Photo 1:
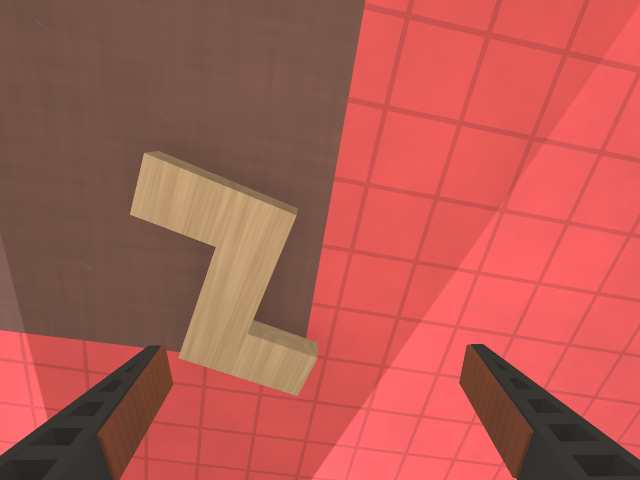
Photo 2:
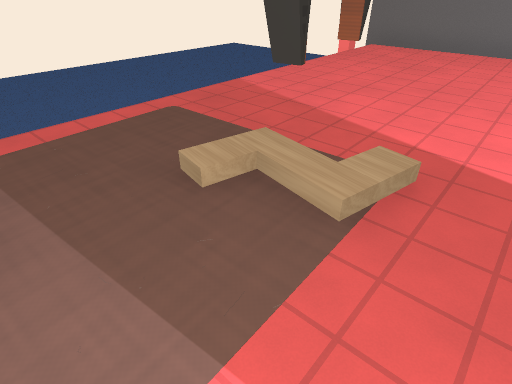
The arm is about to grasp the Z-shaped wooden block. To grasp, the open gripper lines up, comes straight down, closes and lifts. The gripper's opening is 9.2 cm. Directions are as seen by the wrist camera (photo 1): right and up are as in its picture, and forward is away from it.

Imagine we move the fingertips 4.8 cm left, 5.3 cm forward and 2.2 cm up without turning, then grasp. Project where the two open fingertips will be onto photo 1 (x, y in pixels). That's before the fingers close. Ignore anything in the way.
[123, 274] and [313, 274]

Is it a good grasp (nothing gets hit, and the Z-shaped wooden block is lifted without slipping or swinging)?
Yes.

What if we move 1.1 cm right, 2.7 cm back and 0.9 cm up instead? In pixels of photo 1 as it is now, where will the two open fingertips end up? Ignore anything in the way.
[159, 376] and [565, 374]
